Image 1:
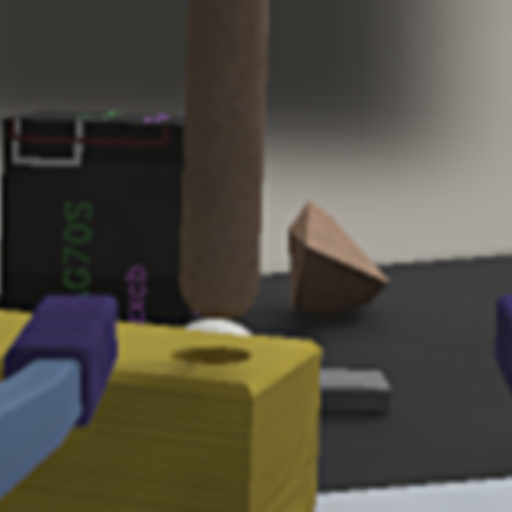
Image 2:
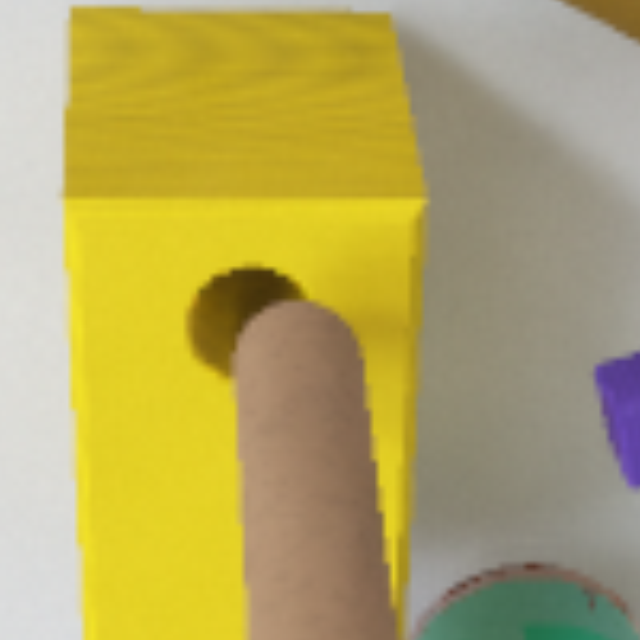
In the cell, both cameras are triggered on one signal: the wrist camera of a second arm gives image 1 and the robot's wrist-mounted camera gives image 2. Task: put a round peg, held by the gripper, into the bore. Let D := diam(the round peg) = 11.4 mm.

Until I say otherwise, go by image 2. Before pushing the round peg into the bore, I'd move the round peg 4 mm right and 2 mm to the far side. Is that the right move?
No. That move goes the wrong way. Move the round peg 4 mm left and 2 mm to the far side. Then slide it straight in.
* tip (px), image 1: (218, 319)
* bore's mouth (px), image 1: (210, 354)
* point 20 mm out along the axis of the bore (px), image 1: (215, 218)
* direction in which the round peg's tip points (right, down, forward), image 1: [-0.03, 1.00, 0.03]
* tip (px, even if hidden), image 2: (295, 335)
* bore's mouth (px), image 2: (252, 327)
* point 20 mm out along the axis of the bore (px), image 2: (261, 439)
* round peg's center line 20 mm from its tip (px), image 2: (306, 451)
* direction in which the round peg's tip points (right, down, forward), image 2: [-0.09, -0.66, 0.75]
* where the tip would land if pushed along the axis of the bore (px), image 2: (292, 303)
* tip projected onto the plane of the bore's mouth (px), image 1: (217, 361)
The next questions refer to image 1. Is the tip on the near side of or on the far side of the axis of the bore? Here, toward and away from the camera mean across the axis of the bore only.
near side
